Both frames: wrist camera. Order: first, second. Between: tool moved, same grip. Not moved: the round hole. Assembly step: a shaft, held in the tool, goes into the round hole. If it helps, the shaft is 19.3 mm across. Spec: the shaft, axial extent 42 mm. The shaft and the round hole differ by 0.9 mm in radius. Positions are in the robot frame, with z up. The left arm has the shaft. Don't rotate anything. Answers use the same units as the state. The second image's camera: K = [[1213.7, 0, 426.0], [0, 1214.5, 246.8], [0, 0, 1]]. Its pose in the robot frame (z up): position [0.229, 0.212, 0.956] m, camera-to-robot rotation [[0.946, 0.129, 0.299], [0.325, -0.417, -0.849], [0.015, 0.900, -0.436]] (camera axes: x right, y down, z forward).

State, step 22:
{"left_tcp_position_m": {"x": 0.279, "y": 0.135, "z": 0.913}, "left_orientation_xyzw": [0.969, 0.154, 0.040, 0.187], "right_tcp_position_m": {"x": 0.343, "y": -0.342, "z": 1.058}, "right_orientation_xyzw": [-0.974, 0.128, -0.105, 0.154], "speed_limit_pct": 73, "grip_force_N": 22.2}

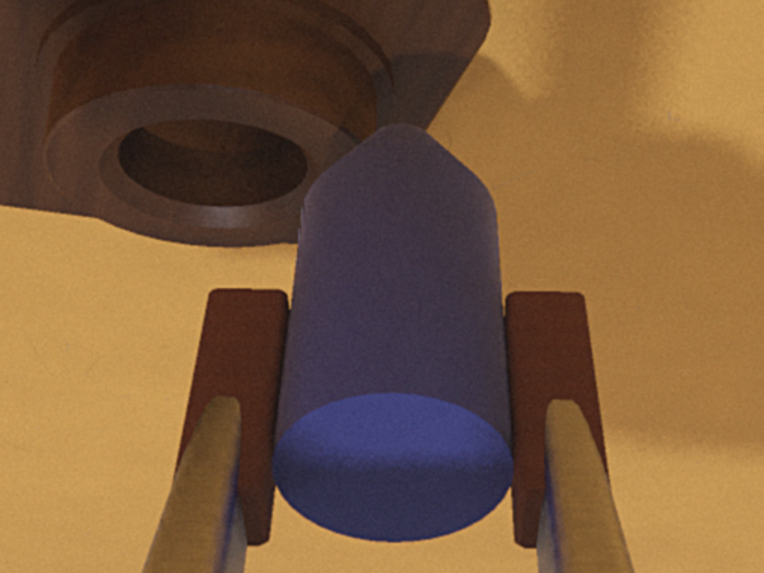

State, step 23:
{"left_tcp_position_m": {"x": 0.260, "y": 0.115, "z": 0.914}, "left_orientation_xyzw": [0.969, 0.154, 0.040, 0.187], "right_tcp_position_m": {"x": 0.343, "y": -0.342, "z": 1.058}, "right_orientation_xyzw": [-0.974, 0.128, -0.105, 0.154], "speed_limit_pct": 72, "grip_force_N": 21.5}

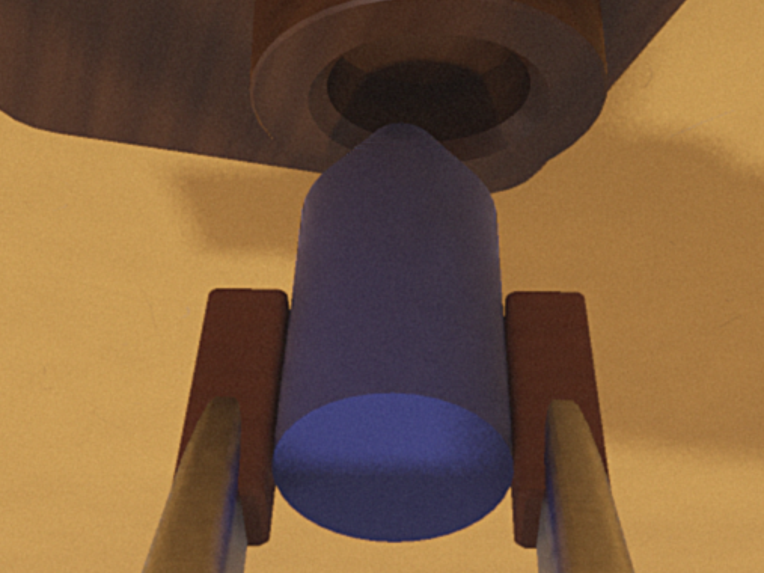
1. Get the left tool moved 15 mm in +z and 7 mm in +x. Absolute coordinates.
{"x": 0.267, "y": 0.115, "z": 0.929}
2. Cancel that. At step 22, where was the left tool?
{"x": 0.279, "y": 0.135, "z": 0.913}
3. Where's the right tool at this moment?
{"x": 0.343, "y": -0.342, "z": 1.058}
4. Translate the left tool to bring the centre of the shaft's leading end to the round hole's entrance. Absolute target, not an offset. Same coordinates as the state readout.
{"x": 0.261, "y": 0.121, "z": 0.911}
